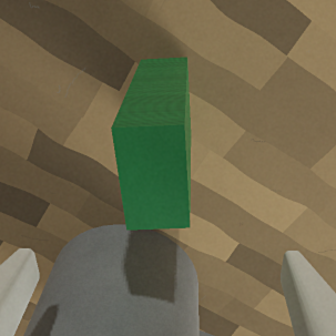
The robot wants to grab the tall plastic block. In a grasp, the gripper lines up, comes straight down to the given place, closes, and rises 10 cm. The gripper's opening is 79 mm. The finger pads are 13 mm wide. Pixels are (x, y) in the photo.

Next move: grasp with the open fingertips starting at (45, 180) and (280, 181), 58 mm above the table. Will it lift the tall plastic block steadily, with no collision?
Yes.
